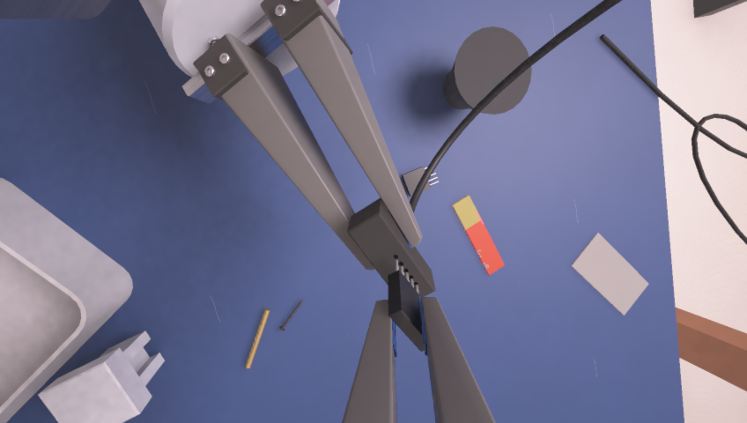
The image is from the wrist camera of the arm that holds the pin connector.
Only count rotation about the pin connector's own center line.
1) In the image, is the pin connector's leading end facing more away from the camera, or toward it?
away

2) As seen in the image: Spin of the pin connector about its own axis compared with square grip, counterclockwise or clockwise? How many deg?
28° counterclockwise
